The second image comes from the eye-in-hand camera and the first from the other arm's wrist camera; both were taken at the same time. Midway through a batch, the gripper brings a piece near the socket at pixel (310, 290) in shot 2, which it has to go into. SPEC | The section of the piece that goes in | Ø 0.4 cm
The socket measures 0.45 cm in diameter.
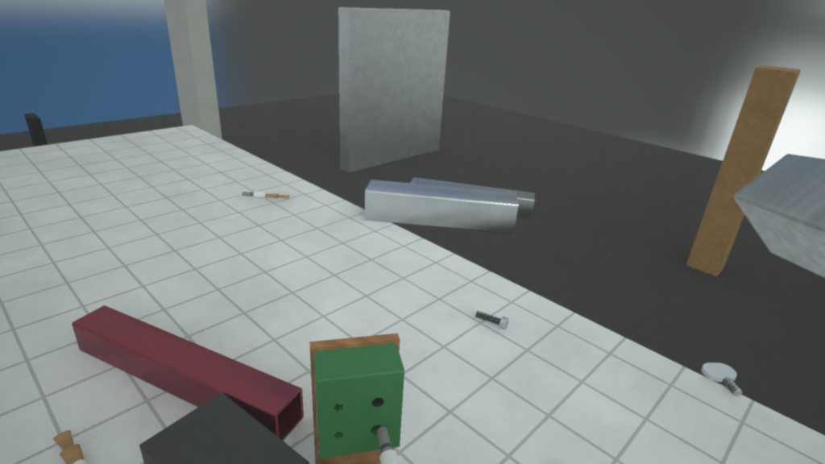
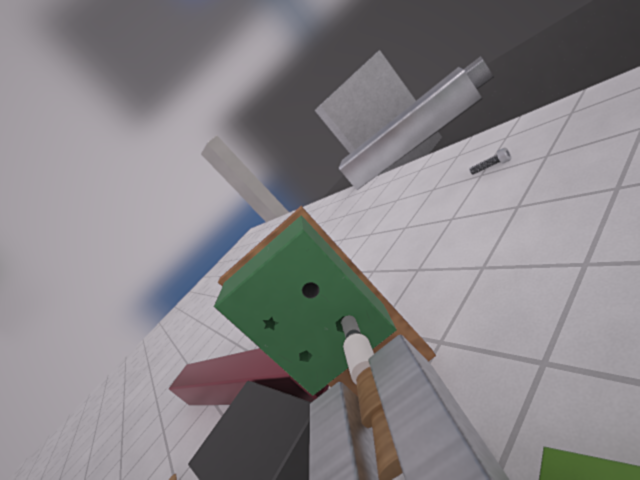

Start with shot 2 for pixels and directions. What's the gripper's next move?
Swing the piece's back end 2° further from the camera, pivoting on its tip. Move the piece 8.3 mm to the left and 11.0 mm nearer to the camera. Then guide it straight in.
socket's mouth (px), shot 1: [377, 402]
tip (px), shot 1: [381, 430]
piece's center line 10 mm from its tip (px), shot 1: [387, 451]
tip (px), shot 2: [348, 321]
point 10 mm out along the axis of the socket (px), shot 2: [312, 308]
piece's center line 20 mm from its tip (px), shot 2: [363, 365]
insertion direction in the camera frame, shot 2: [-0.07, -0.29, 0.95]
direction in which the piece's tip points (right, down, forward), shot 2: [-0.08, -0.26, 0.96]
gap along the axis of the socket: 1.2 mm
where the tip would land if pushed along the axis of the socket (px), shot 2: [348, 319]
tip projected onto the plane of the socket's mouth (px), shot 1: [381, 428]
